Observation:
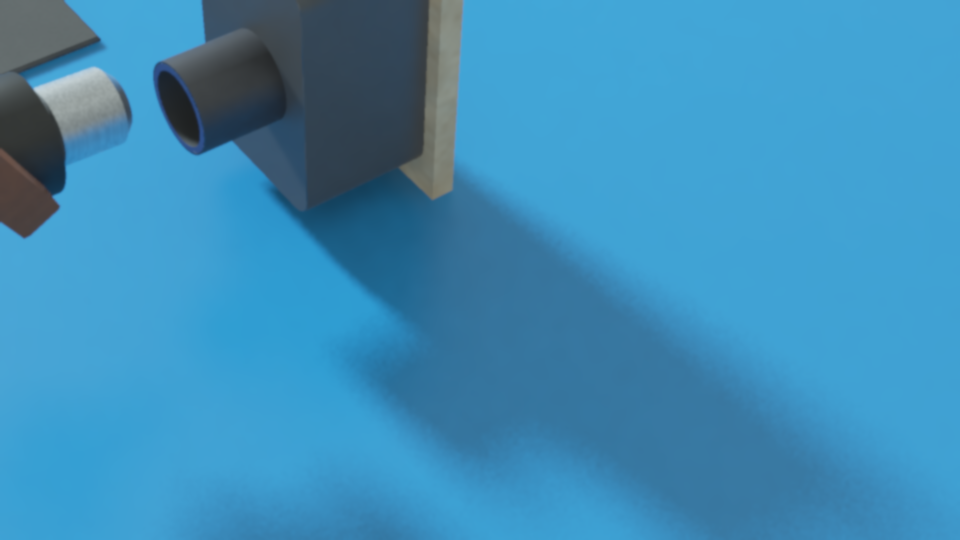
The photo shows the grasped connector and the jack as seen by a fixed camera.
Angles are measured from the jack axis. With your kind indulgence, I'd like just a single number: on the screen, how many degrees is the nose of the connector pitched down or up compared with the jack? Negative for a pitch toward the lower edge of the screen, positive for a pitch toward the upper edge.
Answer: -2°
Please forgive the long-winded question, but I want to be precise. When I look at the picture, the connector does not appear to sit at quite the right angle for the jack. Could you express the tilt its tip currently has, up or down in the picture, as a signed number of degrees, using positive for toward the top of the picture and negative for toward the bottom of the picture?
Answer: -2°
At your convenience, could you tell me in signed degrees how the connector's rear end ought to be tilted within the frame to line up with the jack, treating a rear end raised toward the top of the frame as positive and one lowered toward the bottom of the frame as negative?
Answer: -2°
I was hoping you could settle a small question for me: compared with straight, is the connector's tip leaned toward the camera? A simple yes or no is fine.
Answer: No
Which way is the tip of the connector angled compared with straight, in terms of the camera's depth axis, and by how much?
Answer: Away from the camera, 4°
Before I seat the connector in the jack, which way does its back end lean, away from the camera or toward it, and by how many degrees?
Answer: Toward the camera, by 4 degrees.
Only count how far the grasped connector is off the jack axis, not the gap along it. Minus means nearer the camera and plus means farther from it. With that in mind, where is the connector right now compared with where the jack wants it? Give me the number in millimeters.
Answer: -6 mm
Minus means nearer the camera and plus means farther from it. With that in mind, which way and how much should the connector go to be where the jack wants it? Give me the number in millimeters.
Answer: +6 mm
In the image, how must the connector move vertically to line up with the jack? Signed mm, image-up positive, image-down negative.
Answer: -5 mm
